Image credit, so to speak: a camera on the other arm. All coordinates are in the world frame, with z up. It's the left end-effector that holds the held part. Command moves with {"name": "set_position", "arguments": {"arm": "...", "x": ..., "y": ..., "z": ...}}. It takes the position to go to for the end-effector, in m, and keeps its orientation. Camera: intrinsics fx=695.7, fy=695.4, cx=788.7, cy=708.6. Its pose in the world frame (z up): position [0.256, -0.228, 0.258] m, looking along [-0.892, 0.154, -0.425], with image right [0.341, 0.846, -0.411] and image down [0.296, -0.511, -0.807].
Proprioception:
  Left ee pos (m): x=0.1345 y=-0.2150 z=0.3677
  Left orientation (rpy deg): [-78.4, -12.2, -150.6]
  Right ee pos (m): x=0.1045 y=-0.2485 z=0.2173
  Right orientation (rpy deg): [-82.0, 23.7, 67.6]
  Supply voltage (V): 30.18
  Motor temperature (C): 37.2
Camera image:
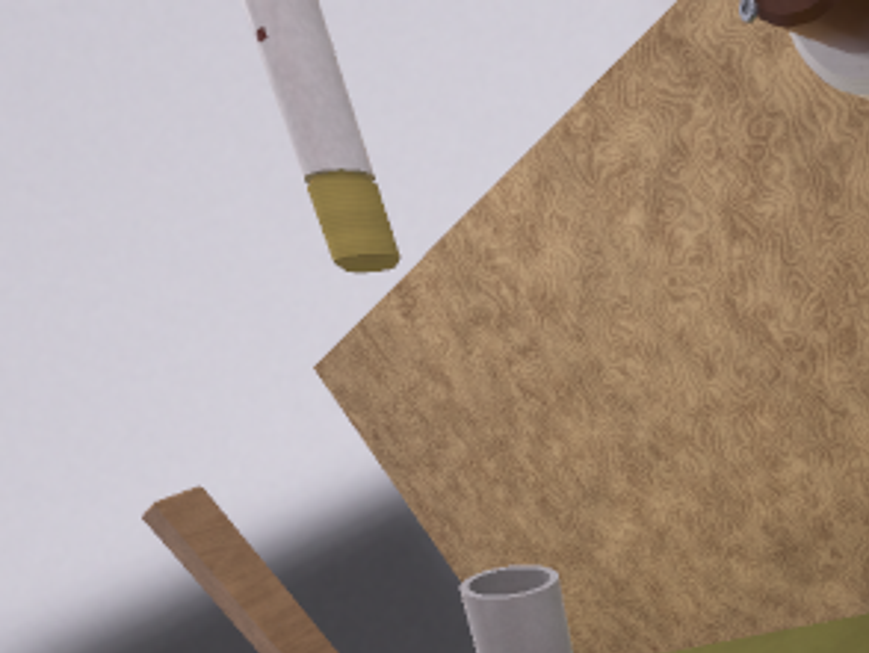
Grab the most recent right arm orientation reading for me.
[-82.0, 23.7, 67.6]
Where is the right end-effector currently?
x=0.1045 y=-0.2485 z=0.2173
